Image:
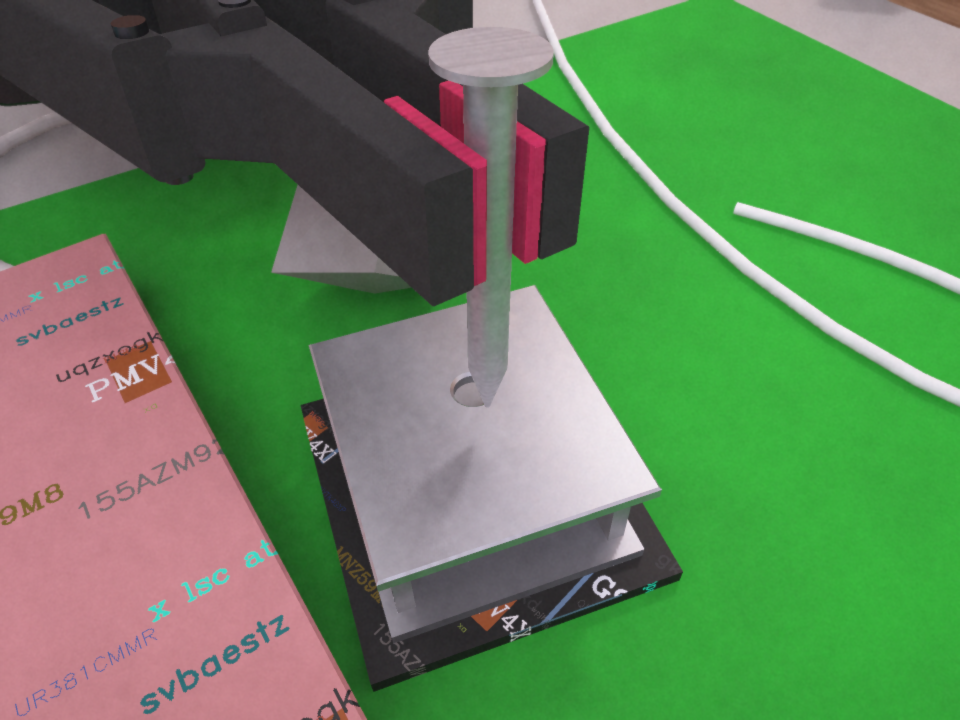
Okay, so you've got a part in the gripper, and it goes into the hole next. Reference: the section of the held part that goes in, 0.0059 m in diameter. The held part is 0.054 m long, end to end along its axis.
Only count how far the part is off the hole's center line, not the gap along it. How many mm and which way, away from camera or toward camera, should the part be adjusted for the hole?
7.8 mm away from the camera.

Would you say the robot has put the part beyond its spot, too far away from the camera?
No

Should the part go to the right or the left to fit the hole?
It should go to the left.

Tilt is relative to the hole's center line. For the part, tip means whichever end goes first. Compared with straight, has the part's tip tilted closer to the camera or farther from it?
Closer to the camera.

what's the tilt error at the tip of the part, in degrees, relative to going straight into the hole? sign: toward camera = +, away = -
+3°
